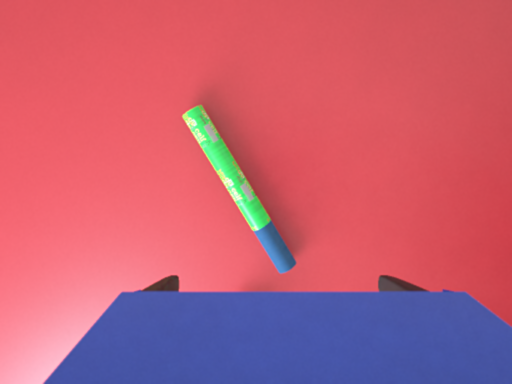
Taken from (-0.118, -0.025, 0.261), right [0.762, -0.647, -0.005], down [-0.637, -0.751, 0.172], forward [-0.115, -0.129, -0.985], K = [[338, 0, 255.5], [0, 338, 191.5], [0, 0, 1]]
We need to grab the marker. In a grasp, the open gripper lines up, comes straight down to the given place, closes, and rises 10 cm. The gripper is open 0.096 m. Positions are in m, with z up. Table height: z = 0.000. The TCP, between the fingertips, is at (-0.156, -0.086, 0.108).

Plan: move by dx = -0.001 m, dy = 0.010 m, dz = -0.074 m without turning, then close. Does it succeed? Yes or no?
No
